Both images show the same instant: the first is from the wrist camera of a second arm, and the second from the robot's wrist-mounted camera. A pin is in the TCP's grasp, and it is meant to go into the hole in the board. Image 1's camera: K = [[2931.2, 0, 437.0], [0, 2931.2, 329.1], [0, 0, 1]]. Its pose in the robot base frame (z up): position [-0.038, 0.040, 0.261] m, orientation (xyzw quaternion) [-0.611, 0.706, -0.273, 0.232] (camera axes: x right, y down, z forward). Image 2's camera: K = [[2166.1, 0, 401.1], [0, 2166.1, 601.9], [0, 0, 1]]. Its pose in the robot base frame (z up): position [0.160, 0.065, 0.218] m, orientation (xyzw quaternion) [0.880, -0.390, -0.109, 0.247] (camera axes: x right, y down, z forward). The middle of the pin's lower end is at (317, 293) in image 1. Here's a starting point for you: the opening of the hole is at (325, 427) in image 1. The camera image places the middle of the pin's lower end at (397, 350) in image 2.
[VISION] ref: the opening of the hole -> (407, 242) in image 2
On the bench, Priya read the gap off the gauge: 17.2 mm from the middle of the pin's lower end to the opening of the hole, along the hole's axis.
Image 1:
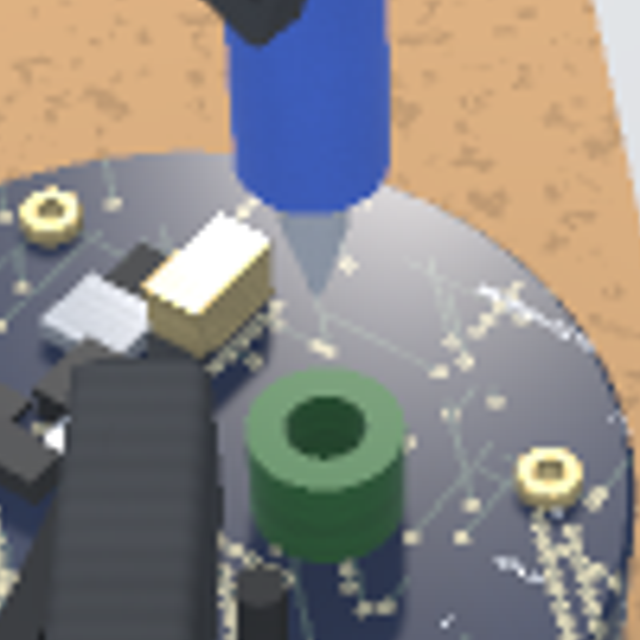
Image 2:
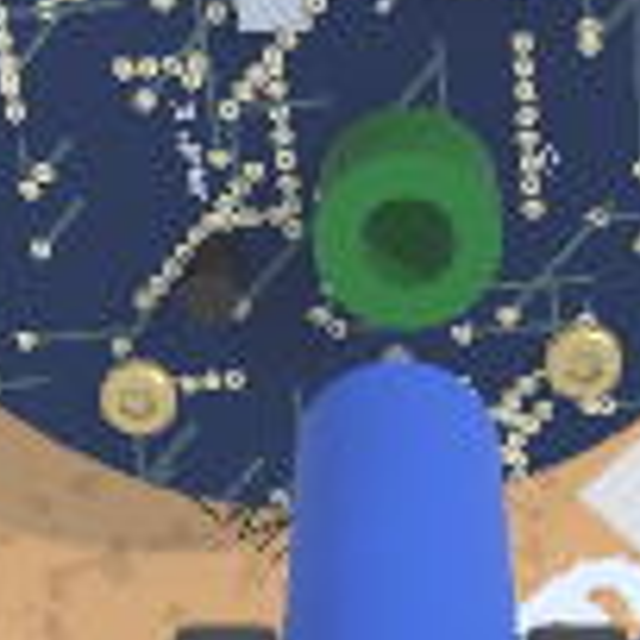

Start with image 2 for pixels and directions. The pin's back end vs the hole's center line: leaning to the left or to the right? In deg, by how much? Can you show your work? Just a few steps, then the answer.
Tip at (397, 350)
30 mm back along its center line: (400, 588)
If it were straight, that would be at (396, 594)
The difference has a component of 3.9 px to the right
At about 19.34 px/mm, that's 3.9 / 19.34 = 0.2 mm
Its back end leans asin(0.2 / 30) = 0° that way
Answer: 0°

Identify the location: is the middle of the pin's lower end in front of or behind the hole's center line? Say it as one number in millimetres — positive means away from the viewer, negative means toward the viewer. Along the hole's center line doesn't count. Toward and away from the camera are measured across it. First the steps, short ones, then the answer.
Image 2: tip at (397, 350), hole at (407, 242)
Image 1: tip at (317, 293), hole at (325, 427)
Let g be the gap along the axis, d the offset away from image 2's camera, and s the offset to the right in image 2
s ≈ -0.7 mm
In image 2 it looks 6.7 mm out along the axis: 0.37 g + 0.93 d + 0.01 s = 6.7
In image 1 it looks 10.5 mm out along the axis: 0.64 g - 0.51 d + 0.57 s = 10.5
Solving: g = 17.3 mm, d = 0.3 mm
Answer: 0.3

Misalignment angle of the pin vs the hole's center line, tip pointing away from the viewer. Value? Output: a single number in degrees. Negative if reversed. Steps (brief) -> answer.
If it were straight, the pin would be seen about 25° from end-on
It's seen about 24° from end-on
Its back end leans 25 - 24 = 1° toward the viewer, so its tip points away from the viewer
Answer: 1
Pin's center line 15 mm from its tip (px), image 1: (312, 155)
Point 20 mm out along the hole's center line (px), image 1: (319, 262)
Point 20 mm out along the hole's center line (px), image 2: (408, 364)
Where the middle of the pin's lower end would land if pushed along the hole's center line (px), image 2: (397, 247)
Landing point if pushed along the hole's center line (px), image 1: (322, 434)
